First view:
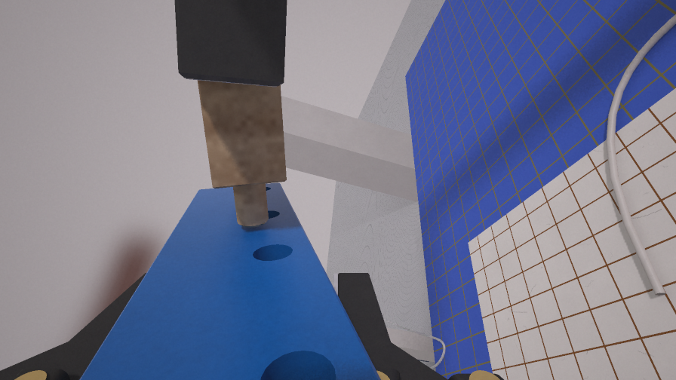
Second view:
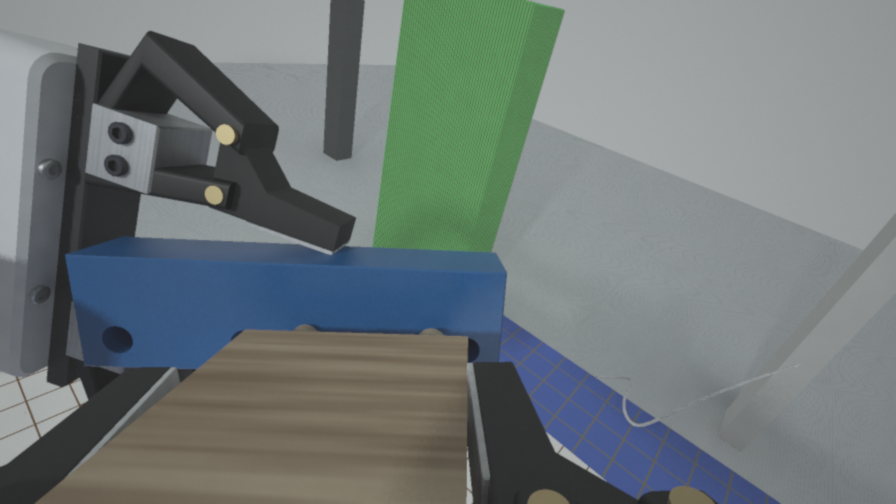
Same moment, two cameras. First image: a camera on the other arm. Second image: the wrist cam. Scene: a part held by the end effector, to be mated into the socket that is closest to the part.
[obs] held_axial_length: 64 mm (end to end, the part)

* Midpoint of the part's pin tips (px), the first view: [249, 200]
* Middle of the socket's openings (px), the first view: [262, 200]
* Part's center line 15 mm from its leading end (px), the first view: [243, 144]
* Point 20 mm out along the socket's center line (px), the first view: [256, 131]
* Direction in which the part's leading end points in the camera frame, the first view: [0.01, 0.95, 0.31]
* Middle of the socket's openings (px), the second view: [405, 348]
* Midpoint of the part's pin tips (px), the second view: [368, 338]
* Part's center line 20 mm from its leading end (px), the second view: [345, 384]
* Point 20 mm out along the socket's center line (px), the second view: [398, 395]
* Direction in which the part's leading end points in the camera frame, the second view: [0.05, -0.24, 0.97]
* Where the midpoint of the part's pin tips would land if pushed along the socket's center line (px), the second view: [370, 334]
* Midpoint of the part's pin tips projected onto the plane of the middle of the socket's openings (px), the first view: [250, 209]
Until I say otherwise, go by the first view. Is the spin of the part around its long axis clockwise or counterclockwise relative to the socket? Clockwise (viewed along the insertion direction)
Counterclockwise
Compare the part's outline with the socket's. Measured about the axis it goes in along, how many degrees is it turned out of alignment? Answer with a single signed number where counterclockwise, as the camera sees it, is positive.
+2 degrees
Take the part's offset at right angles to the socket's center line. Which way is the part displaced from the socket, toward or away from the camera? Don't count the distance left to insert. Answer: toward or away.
toward
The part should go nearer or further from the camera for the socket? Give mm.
Further, 8.6 mm.
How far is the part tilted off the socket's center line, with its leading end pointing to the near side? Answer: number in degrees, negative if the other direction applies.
-5
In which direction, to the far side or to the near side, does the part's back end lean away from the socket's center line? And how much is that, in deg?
5 deg to the near side
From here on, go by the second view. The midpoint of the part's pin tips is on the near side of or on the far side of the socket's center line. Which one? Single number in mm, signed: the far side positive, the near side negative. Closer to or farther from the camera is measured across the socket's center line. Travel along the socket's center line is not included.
-2.1
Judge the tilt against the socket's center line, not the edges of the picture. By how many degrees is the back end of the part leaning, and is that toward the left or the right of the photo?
5°, toward the left.
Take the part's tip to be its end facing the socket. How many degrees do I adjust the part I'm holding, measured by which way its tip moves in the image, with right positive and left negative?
-5°
